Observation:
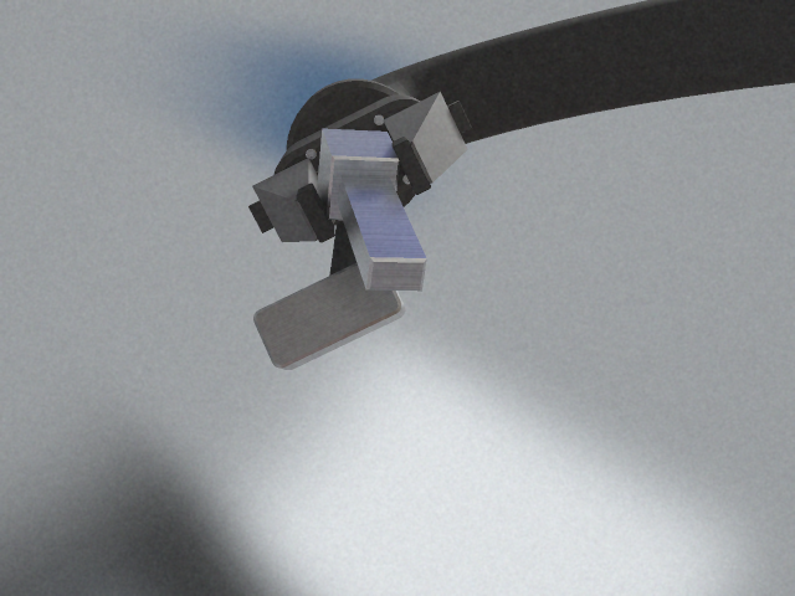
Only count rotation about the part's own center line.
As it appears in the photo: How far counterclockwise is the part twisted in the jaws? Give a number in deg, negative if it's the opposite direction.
-31
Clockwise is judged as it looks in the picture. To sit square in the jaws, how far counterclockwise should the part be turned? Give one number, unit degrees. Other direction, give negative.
+31
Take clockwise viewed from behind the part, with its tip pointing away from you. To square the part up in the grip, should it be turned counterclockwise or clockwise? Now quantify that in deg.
31 deg clockwise
